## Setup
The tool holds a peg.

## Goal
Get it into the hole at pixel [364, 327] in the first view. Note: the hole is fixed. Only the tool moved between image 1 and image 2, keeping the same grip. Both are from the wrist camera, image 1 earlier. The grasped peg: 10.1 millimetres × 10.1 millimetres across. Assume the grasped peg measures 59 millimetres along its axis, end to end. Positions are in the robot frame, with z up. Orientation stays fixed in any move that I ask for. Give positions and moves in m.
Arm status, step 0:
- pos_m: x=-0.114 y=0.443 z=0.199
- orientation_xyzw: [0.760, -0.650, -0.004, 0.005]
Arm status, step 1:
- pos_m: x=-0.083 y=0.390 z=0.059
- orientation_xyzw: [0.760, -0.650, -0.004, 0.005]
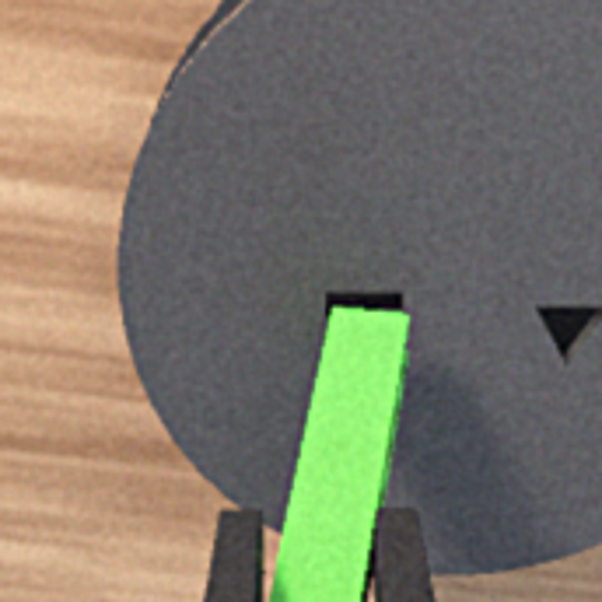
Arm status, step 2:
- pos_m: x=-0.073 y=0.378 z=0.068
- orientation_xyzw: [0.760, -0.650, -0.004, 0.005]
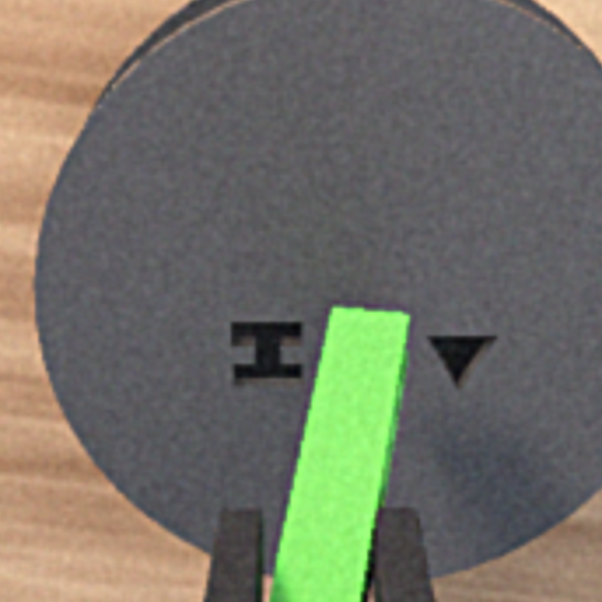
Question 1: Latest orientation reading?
[0.760, -0.650, -0.004, 0.005]
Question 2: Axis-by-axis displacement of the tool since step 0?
x=0.041 y=-0.065 z=-0.131
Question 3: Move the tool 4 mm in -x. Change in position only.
x=-0.004 y=0.000 z=0.000
